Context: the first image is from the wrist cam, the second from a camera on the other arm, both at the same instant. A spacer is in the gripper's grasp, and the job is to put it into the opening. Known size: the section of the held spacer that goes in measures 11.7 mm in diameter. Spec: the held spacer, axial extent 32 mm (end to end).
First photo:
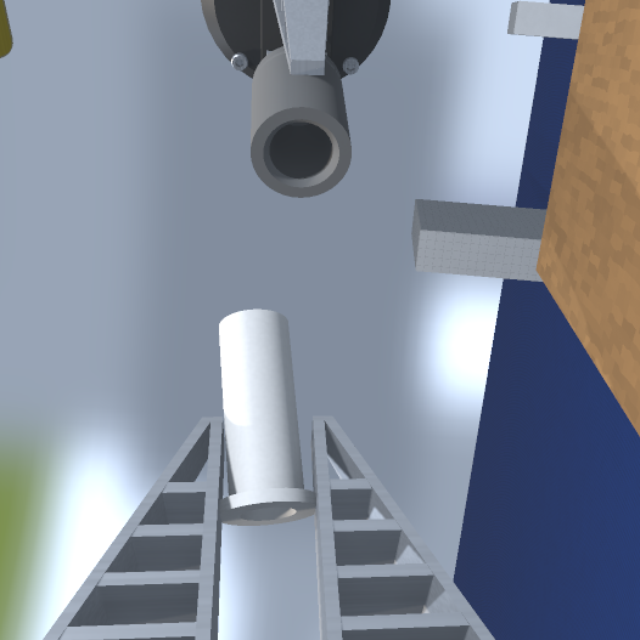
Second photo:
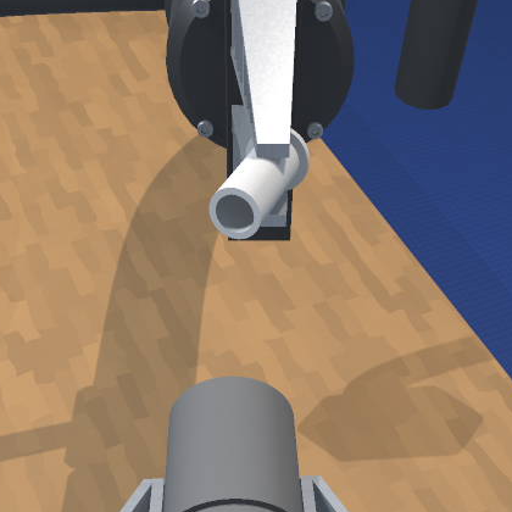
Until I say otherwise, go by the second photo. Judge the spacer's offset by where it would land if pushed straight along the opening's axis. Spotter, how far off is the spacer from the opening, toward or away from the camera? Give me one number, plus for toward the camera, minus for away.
+10 mm

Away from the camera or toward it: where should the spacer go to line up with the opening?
Away from it

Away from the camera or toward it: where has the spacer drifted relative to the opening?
Toward it

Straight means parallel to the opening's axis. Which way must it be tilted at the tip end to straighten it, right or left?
right

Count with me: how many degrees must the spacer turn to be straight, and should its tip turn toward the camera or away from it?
4 degrees, away from the camera.

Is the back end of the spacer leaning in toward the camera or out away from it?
away

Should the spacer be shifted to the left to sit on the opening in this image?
Yes

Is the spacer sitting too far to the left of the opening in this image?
No

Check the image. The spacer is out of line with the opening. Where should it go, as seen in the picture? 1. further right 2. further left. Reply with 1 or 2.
2
